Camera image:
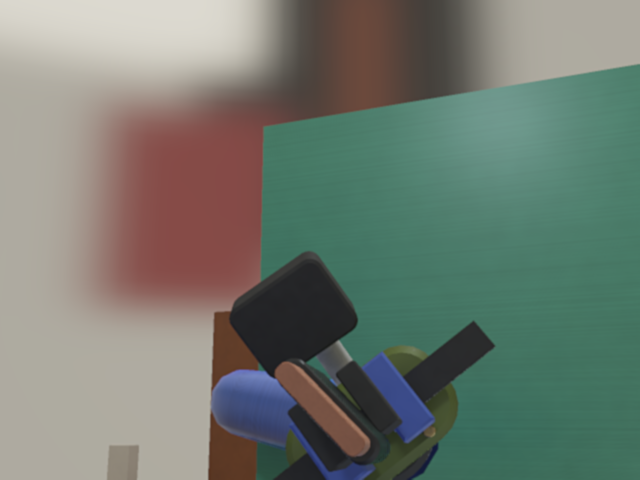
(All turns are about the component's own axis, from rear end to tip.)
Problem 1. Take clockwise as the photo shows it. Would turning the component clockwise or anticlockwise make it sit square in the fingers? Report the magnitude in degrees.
7.6° clockwise
